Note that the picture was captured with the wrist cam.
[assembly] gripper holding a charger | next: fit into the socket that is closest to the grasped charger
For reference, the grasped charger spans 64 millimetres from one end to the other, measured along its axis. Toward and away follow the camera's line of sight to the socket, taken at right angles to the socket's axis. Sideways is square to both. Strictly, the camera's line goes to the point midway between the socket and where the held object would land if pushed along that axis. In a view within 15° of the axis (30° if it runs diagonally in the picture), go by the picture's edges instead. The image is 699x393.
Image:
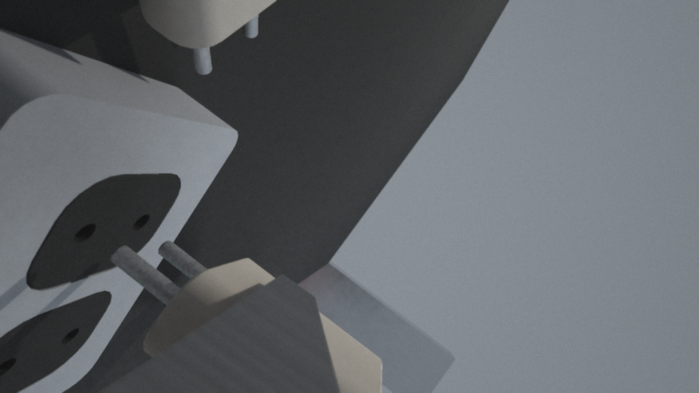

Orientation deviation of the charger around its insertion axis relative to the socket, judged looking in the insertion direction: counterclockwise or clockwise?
clockwise
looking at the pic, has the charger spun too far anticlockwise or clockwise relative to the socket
clockwise
